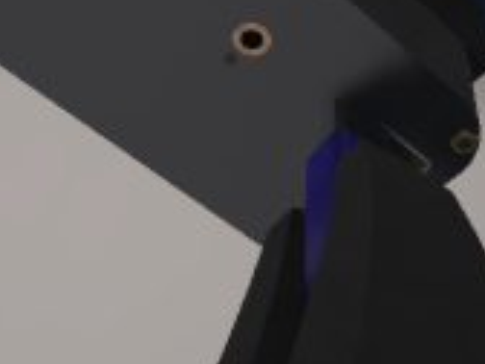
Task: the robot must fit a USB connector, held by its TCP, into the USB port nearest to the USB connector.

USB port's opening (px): [393, 152]
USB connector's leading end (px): [354, 121]
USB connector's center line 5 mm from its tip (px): [355, 139]
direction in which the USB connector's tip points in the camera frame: [-0.03, -0.52, 0.86]
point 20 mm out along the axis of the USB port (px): [398, 233]
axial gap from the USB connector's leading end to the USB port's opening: 1.5 mm
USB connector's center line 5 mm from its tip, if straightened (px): [354, 139]
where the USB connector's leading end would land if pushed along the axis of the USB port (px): [354, 116]
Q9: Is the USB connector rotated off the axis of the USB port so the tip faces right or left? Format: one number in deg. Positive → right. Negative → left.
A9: -2
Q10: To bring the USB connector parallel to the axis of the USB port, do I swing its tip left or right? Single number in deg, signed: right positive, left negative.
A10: 2
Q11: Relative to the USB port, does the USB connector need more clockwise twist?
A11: Yes.
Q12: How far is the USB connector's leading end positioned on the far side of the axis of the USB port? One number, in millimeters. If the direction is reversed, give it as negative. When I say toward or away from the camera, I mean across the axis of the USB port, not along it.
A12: -8.2
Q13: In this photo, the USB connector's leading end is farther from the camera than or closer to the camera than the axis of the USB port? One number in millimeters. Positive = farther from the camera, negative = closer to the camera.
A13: -8.2
